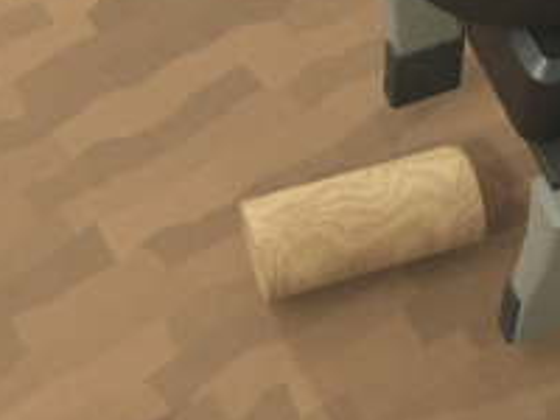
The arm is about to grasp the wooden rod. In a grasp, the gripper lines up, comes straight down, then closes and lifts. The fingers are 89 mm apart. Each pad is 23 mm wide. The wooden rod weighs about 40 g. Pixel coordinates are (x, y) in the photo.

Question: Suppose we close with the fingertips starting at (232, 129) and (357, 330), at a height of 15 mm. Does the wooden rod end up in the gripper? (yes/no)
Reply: yes
